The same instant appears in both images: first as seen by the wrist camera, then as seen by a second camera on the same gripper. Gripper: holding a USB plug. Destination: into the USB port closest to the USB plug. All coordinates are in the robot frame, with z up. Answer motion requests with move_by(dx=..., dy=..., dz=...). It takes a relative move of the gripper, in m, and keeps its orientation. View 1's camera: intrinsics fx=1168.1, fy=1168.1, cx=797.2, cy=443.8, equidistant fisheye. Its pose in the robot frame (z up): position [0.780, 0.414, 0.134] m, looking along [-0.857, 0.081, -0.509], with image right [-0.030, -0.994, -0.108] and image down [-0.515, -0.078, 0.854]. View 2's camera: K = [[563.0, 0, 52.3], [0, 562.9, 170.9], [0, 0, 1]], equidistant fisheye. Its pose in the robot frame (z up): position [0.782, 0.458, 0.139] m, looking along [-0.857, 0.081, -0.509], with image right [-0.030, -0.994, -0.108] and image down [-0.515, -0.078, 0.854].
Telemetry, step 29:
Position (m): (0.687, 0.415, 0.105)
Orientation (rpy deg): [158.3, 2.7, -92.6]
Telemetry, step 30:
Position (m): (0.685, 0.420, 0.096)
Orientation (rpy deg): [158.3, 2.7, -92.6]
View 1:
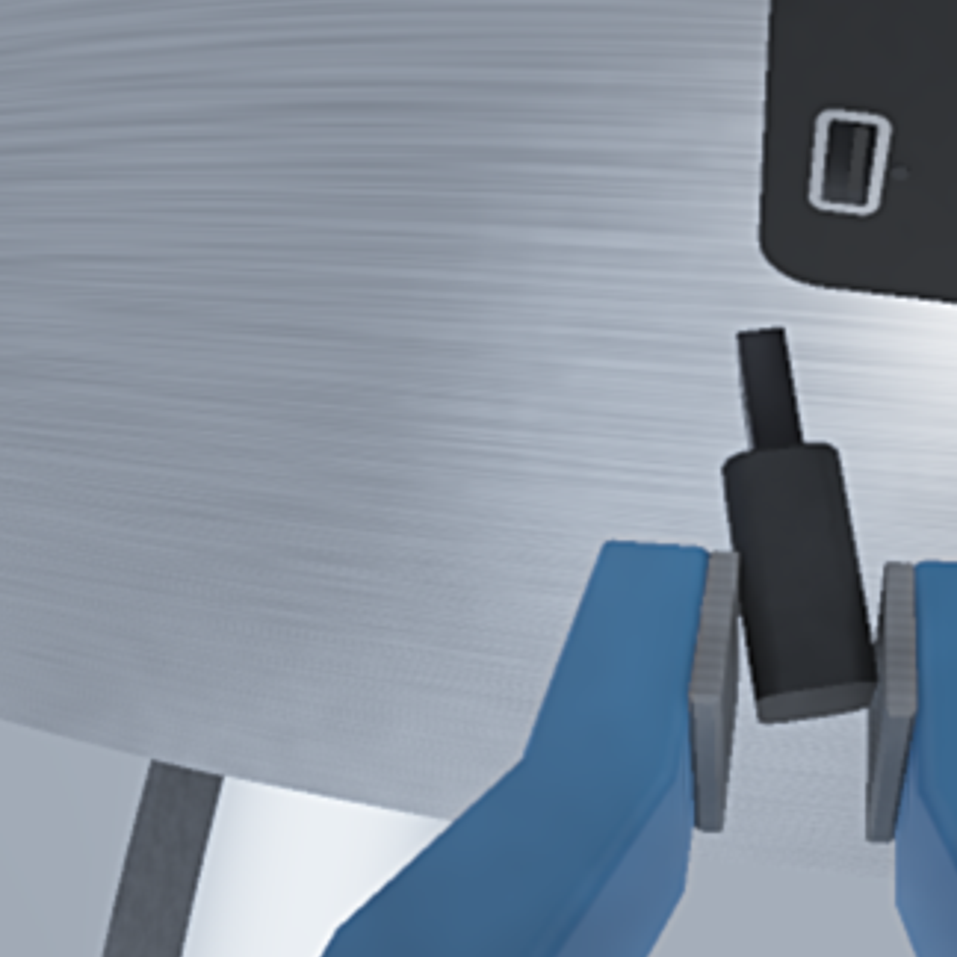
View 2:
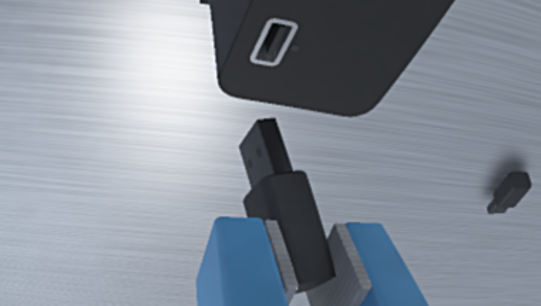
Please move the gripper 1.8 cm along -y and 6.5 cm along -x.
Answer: move_by(dx=-0.065, dy=-0.018, dz=0.000)
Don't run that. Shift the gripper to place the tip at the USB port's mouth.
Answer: move_by(dx=0.002, dy=-0.006, dz=-0.024)
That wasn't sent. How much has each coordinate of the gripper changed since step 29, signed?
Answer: (-0.002, 0.005, -0.009)
